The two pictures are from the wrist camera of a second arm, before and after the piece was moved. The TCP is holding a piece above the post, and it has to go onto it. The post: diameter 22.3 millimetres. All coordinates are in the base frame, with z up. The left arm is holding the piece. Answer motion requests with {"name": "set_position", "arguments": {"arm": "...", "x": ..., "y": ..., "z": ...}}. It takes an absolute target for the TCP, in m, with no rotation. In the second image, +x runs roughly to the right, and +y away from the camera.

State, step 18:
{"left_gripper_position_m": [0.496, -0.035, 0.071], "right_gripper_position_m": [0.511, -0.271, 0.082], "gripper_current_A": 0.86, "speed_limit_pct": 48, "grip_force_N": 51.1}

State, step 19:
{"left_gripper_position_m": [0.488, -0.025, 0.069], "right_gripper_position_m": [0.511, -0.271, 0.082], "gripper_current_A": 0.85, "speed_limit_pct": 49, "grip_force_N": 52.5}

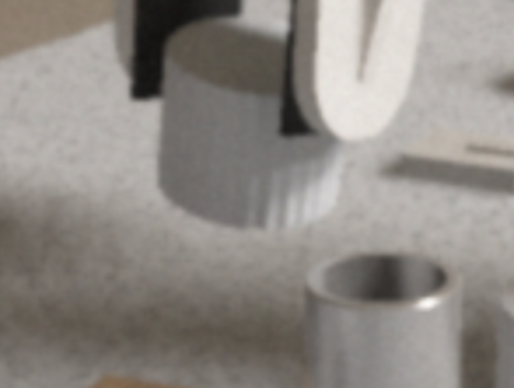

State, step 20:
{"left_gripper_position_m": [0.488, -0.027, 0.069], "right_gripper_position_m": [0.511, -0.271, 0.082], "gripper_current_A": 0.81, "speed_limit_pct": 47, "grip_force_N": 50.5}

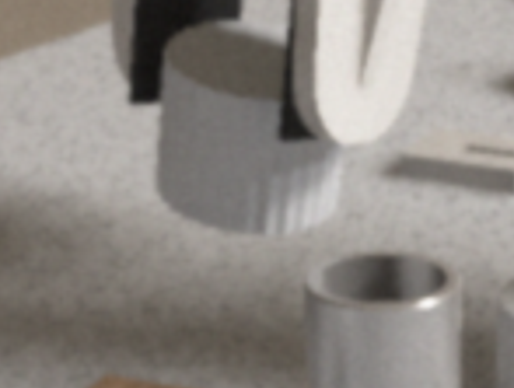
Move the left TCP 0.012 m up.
{"name": "set_position", "arguments": {"arm": "left", "x": 0.488, "y": -0.027, "z": 0.081}}

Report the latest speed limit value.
47%
